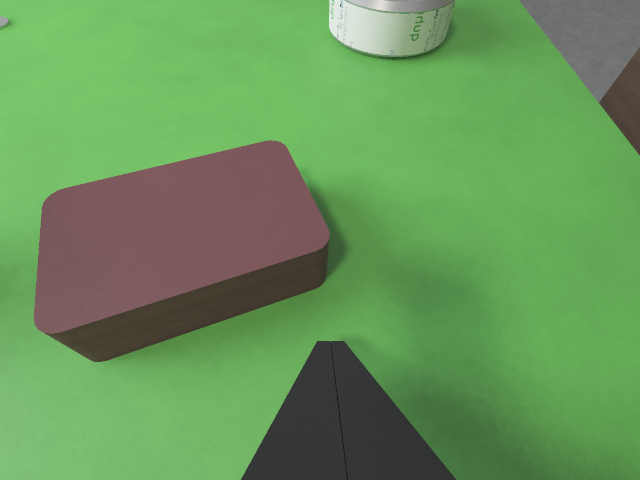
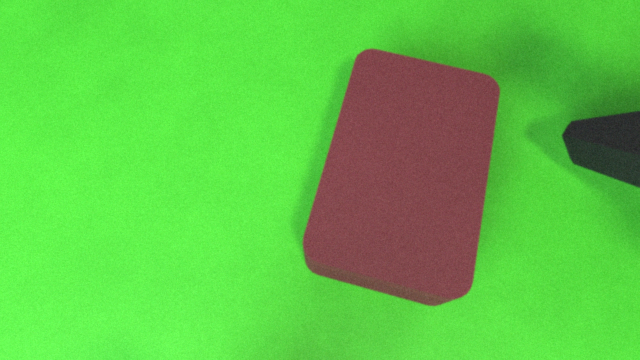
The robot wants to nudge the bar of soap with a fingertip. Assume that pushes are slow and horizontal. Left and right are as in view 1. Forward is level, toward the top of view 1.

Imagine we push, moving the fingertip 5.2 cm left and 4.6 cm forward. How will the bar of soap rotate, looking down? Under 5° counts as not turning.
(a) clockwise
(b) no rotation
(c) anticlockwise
b
